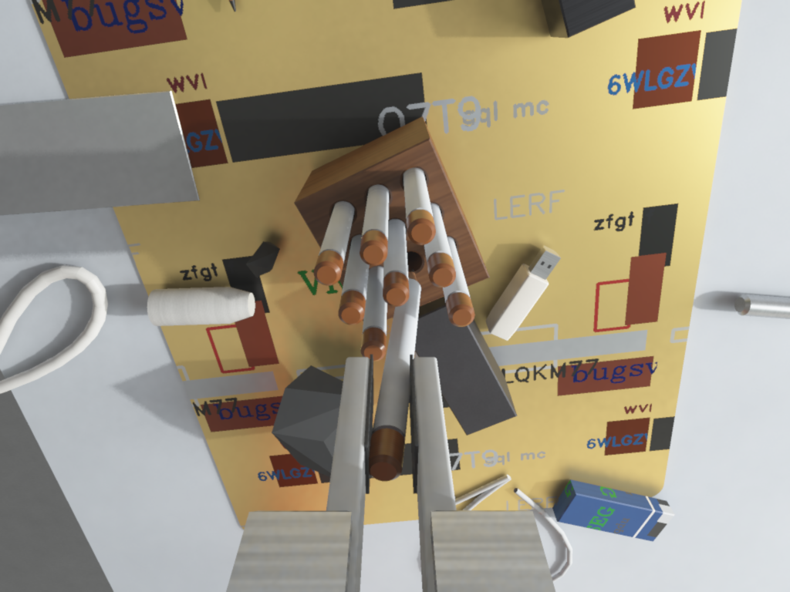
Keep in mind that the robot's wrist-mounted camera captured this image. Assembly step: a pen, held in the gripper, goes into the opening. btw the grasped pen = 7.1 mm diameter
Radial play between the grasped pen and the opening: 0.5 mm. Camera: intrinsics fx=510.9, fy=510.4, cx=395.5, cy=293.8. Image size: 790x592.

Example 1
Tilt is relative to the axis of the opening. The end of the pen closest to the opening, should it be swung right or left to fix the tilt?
It should be swung left.
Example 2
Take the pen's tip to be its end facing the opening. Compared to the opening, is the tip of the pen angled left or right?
Right.
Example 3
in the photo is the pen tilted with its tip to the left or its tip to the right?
right
